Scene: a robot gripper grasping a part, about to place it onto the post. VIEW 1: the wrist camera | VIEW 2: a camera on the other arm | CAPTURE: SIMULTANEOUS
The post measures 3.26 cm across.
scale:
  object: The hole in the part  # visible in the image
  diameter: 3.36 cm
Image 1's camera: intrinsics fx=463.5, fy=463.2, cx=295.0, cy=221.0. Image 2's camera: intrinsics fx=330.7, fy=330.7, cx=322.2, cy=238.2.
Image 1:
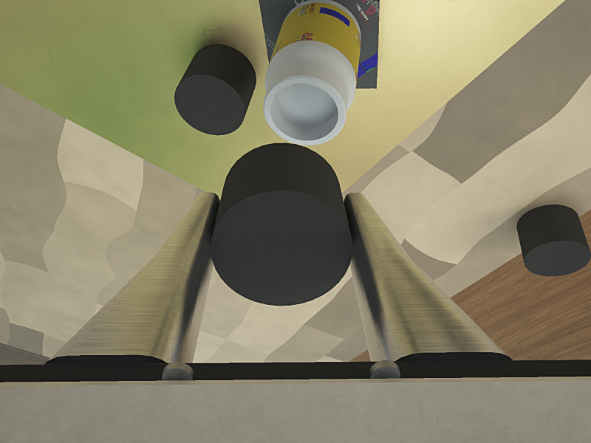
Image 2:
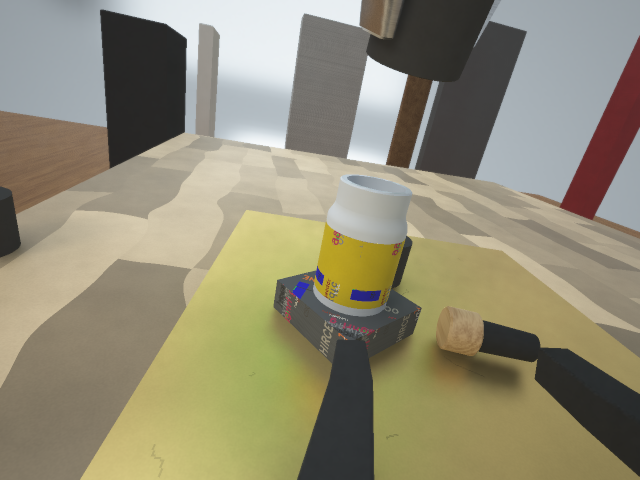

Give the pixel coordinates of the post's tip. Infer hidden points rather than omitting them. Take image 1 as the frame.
(303, 113)
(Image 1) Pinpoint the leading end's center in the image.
(282, 197)
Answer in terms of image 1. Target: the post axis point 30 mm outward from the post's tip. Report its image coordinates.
(292, 165)
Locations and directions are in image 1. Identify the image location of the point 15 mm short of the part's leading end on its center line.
(282, 222)
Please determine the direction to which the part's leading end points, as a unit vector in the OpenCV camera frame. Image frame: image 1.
[-0.02, -0.53, 0.85]
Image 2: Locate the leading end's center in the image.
(412, 63)
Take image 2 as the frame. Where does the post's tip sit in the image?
(376, 183)
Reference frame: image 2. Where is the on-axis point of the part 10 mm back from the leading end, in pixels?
(422, 34)
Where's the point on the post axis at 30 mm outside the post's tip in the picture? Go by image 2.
(393, 112)
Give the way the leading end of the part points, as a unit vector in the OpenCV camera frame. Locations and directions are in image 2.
[-0.20, 0.73, 0.66]
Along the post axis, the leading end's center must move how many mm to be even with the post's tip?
48.2 mm
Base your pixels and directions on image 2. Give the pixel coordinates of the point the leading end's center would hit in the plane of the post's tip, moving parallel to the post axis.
(381, 185)
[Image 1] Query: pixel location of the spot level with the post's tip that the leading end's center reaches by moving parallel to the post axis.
(302, 106)
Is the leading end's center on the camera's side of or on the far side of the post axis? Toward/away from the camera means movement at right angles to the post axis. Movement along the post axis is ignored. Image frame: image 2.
camera's side
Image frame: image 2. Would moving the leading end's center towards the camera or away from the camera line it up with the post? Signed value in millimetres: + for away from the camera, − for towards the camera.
1.8
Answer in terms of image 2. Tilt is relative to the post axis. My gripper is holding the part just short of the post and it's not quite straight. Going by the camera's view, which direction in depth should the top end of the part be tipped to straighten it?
Away from the camera
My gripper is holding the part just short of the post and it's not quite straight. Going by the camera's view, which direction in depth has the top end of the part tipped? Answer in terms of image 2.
Toward the camera
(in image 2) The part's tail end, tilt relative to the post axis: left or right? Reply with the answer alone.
right
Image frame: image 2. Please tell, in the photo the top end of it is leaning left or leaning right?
right
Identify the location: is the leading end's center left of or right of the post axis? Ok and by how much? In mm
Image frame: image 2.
2.6 mm right
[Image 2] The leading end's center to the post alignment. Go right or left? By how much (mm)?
2.6 mm left
